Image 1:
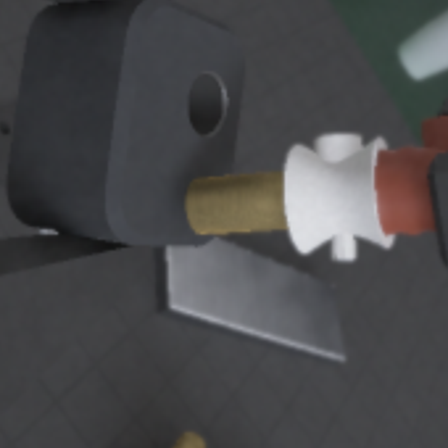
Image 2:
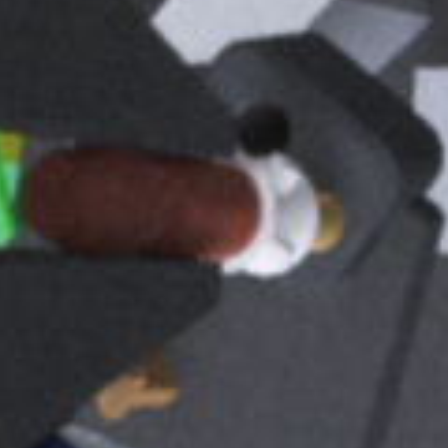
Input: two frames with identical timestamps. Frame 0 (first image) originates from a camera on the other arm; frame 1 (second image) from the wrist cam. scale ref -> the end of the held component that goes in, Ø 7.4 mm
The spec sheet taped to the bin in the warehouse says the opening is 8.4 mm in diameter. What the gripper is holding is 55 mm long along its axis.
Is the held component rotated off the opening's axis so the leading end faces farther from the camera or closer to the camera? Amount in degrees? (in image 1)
12° closer
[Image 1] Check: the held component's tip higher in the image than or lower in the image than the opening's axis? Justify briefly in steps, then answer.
Leading end at (197, 206), opening at (208, 104)
Gap along the axis ≈ 2.6 mm
Pushed straight in, it lands at (182, 204)
Its miss has a component of 102.0 px down in the image
Scale that way ≈ 7.41 px/mm
Offset = 102.0 / 7.41 = 13.8 mm
=> Lower
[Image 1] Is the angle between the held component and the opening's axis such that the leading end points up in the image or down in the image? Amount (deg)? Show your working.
Leading end at (197, 206)
20 mm back along its center line: (344, 195)
If it were straight, that would be at (332, 222)
The difference has a component of 26.1 px up in the image
At about 8.23 px/mm, that's 26.1 / 8.23 = 3.2 mm
Its rear end leans asin(3.2 / 20) = 9° that way, so its leading end points down in the image
=> 9° down
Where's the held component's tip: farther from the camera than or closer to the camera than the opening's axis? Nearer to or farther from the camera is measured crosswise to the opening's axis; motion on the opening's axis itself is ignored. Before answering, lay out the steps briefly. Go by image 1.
Image 1: leading end at (197, 206), opening at (208, 104)
Image 2: leading end at (318, 221), opening at (261, 132)
Let g be the gap along the axis, d the offset away from image 1's camera, and s the offset downward in image 1
s ≈ 13.8 mm
In image 1 it looks -1.0 mm out along the axis: 0.81 g + 0.59 d - 0.05 s = -1.0
In image 2 it looks -3.8 mm out along the axis: 0.48 g - 0.67 d - 0.56 s = -3.8
Solving: g = 2.6 mm, d = -4.0 mm
=> Closer
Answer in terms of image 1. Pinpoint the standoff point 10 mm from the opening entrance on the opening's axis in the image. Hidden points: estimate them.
(269, 106)
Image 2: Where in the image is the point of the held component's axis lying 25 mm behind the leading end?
(220, 211)
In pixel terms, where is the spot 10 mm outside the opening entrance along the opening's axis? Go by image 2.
(224, 143)
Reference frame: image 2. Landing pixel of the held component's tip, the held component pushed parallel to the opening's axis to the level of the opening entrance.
(326, 217)
